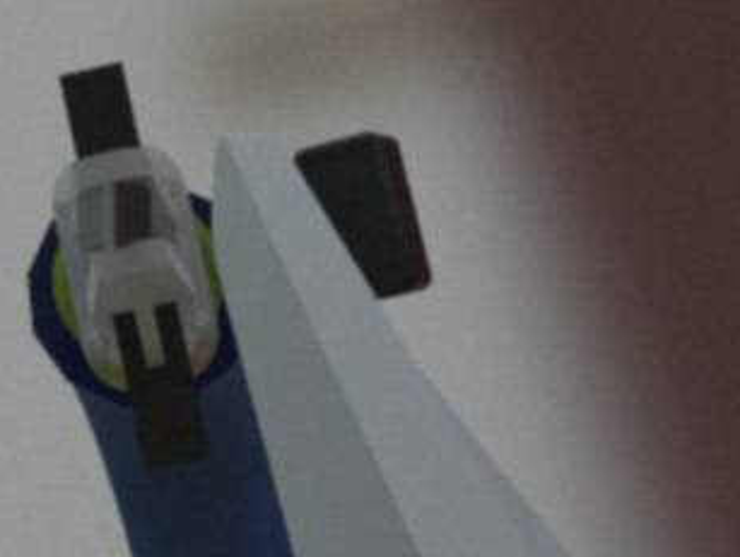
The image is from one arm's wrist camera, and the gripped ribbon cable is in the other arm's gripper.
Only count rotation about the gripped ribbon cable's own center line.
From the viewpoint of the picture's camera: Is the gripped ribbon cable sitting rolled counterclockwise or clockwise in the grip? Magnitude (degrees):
13° clockwise
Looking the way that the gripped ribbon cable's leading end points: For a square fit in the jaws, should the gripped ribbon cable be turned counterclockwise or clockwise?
Clockwise
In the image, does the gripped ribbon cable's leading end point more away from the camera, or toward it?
Toward
